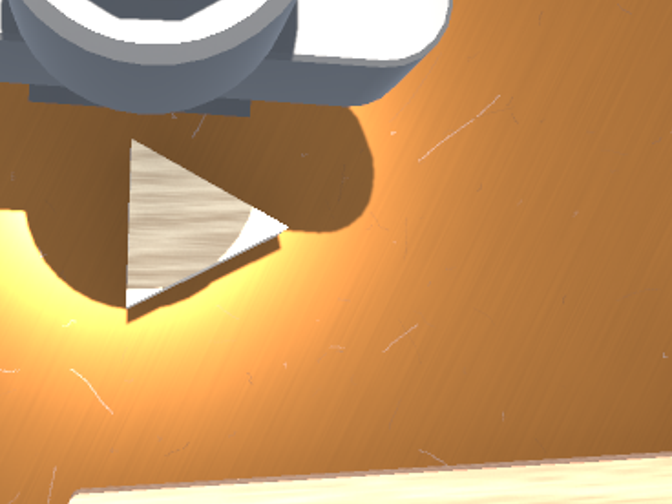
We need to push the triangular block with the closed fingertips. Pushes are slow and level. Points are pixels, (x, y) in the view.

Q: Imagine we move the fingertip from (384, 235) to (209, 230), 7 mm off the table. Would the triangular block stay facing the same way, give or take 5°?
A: Yes.
